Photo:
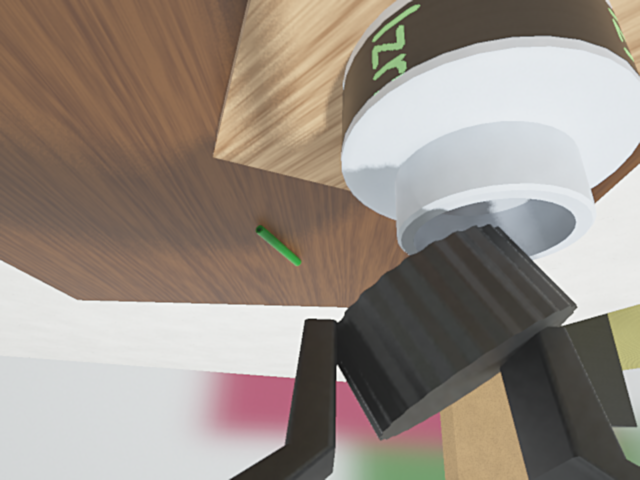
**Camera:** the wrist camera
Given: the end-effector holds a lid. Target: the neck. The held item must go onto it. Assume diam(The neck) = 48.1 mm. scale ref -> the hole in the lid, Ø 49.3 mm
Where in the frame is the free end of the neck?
[490, 236]
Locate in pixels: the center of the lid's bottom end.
[417, 298]
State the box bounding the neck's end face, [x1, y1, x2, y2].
[401, 189, 592, 268]
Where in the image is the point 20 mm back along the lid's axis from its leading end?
[466, 362]
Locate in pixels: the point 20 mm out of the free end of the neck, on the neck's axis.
[501, 311]
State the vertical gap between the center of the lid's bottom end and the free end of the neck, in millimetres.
14.7 mm
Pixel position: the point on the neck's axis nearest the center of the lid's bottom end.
[498, 290]
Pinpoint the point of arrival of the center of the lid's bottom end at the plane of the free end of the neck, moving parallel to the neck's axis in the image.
[414, 247]
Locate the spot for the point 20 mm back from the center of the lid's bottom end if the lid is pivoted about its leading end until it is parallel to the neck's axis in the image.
[422, 376]
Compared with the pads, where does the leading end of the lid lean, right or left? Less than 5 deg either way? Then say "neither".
Left
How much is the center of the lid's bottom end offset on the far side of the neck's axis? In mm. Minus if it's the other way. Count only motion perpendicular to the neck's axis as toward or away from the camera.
2.4
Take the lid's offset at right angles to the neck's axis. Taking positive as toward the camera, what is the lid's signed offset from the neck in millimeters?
-2.4 mm
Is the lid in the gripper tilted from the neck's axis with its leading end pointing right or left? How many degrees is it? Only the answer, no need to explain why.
Left, 32 deg
